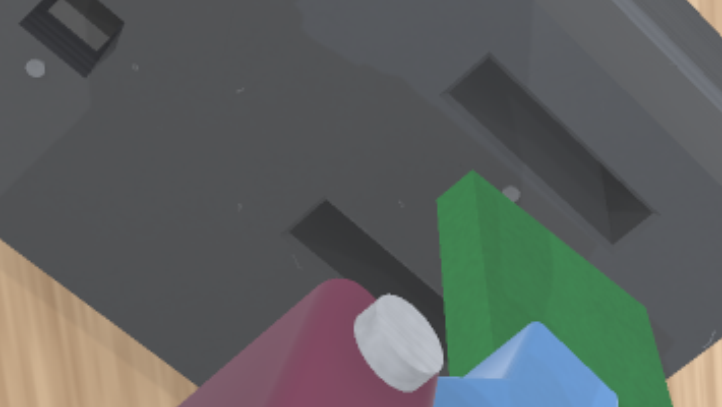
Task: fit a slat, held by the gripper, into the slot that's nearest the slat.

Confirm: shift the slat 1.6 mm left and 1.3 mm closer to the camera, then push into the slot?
No. That move goes the wrong way. Swing the slat's rear end 4° left and 7° closer to the camera, pivoting on its tip. Shift the slat 1.6 mm right and 1.3 mm closer to the camera. Then slide it straight in.
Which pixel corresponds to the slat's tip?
(545, 254)
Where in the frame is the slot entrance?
(553, 157)
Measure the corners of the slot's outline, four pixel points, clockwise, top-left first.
(447, 95), (488, 59), (653, 216), (613, 248)
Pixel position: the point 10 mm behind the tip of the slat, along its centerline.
(558, 324)
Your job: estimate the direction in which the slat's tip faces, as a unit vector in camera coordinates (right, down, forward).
[-0.13, -0.50, 0.86]
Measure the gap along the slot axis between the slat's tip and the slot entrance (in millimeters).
17.3
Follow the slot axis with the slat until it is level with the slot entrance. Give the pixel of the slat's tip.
(539, 168)
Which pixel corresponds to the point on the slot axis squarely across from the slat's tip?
(560, 242)
